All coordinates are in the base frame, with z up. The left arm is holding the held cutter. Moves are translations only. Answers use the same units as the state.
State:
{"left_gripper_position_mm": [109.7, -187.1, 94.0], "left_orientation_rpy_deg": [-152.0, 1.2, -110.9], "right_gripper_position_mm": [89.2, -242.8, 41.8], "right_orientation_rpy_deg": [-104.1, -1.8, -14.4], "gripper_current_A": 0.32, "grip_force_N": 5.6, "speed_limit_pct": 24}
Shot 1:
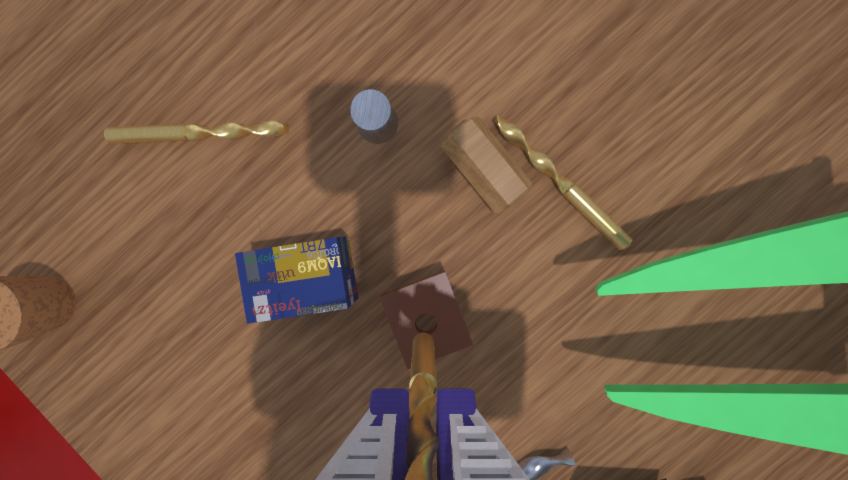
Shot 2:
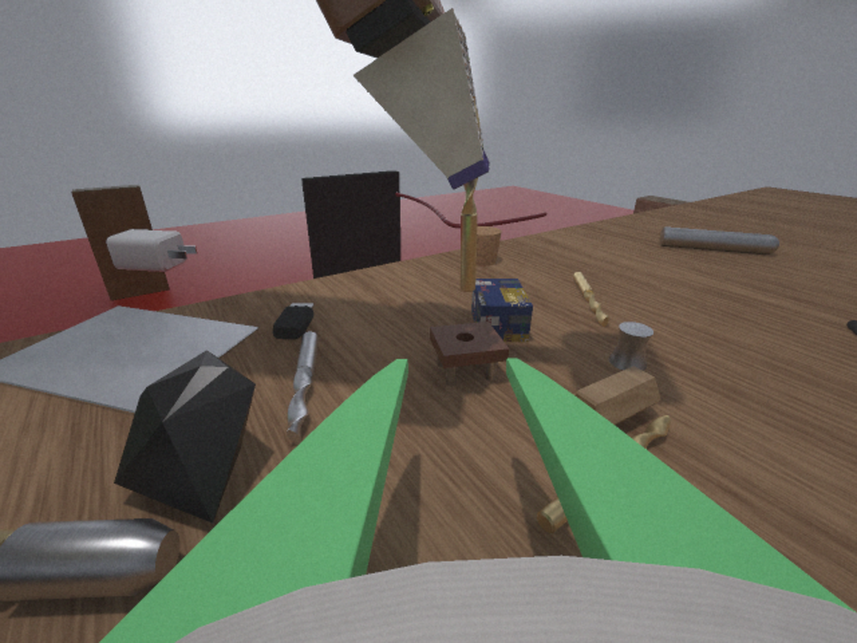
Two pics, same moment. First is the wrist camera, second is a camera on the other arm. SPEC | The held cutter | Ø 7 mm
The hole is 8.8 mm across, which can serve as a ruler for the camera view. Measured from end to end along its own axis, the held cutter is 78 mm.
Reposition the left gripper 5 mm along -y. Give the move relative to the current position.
[0.0, -5.0, 0.0]
